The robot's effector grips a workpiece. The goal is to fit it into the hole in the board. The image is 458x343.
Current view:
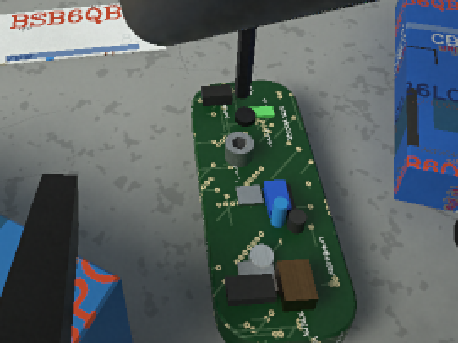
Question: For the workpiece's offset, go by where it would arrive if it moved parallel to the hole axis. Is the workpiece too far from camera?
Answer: Yes
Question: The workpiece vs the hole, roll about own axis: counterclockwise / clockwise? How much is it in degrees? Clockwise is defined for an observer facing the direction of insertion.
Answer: Unclear from this view: somewhere between 6° counterclockwise and 41° counterclockwise. I'd look again from closer, or from another side.
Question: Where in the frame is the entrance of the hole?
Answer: [239, 142]
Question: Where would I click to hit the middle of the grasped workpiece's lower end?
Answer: [242, 94]
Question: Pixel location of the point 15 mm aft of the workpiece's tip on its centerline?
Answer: [245, 49]
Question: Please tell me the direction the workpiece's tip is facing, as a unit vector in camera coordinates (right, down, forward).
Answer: [0.05, 0.72, 0.69]
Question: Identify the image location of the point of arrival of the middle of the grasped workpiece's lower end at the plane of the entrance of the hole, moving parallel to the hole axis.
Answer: [238, 139]
